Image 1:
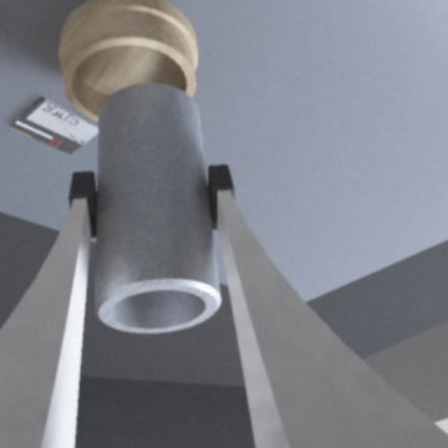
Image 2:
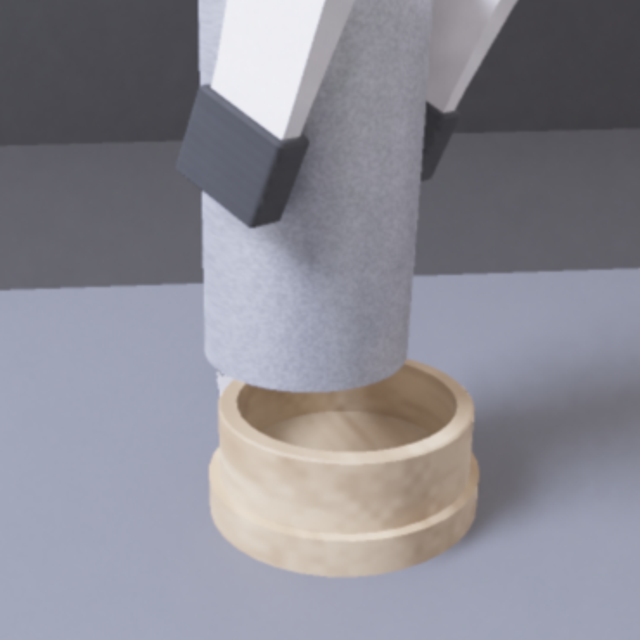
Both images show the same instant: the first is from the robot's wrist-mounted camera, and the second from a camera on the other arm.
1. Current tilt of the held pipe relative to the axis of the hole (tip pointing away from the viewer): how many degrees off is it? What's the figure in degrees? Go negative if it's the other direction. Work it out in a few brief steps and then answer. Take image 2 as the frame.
Tip at [307, 348]
30 mm back along its center line: [312, 188]
If it were straight, that would be at [309, 188]
The difference has a component of 0.5 px toward the viewer
At about 1.28 px/mm, that's 0.5 / 1.28 = 0.4 mm
Its tail end leans asin(0.4 / 30) = 1° that way, so its tip points away from the viewer
Answer: 1

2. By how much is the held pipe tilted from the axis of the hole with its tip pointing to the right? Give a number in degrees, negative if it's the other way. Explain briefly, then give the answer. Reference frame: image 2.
Tip at [307, 348]
30 mm back along its center line: [312, 188]
If it were straight, that would be at [309, 188]
The difference has a component of 2.9 px to the right
At about 5.83 px/mm, that's 2.9 / 5.83 = 0.5 mm
Its tail end leans asin(0.5 / 30) = 1° that way, so its tip points to the left
Answer: -1
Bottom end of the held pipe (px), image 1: [149, 118]
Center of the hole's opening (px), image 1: [130, 87]
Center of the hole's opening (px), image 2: [348, 398]
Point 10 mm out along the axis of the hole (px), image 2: [349, 351]
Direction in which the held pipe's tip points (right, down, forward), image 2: [-0.08, 0.93, 0.37]
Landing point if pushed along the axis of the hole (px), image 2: [307, 403]
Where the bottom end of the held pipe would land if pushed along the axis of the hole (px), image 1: [148, 95]

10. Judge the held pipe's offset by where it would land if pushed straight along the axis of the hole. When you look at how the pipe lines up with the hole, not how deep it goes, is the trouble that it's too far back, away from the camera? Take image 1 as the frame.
Yes

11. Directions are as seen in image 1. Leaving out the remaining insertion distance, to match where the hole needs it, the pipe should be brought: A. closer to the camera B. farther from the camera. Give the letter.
A
